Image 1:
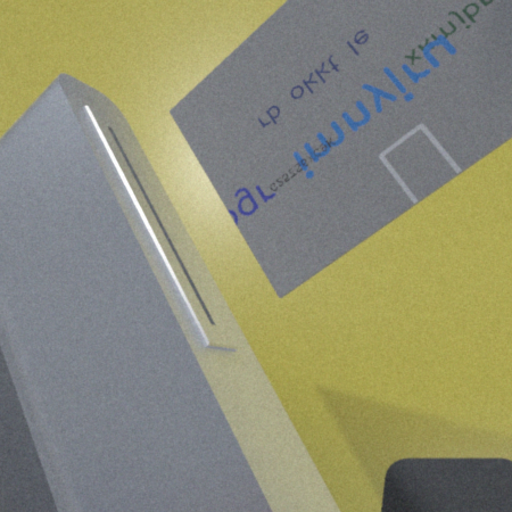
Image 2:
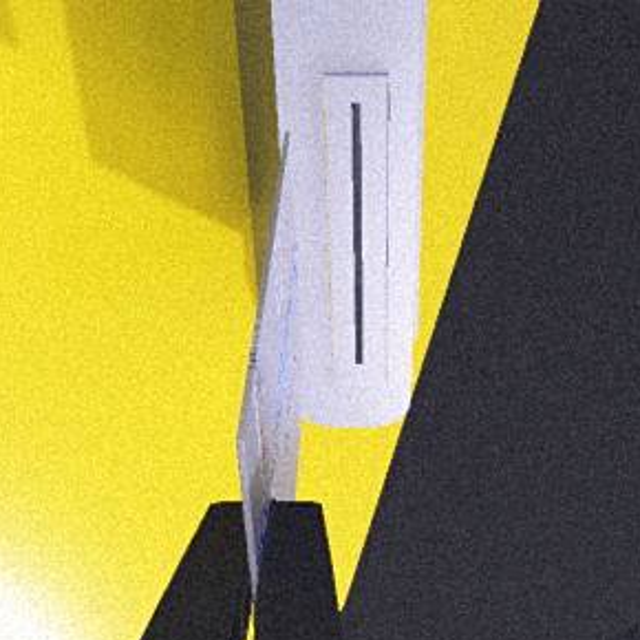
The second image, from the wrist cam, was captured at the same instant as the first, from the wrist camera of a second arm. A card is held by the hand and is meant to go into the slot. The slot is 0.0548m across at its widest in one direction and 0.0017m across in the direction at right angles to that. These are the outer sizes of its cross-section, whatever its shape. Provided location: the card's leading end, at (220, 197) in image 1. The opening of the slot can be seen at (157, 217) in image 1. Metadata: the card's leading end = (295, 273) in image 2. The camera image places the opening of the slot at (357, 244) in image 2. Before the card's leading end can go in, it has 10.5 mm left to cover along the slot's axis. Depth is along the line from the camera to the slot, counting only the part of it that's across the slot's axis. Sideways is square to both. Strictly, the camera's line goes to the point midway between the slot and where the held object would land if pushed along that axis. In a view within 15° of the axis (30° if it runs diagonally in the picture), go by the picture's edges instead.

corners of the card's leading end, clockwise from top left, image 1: (171, 115), (173, 116), (277, 293), (275, 292)
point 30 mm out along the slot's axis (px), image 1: (267, 123)
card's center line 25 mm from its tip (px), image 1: (313, 121)
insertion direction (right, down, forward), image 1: [-0.68, 0.57, 0.46]
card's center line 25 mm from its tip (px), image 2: (287, 347)
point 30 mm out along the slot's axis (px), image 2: (355, 327)
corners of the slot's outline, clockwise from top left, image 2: (351, 106), (361, 106), (363, 361), (355, 361)
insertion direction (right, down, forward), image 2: [0.00, -0.66, 0.75]
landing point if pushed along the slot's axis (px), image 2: (298, 246)
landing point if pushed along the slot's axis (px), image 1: (185, 226)
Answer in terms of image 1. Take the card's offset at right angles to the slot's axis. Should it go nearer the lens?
Yes
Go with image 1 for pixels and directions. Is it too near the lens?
No
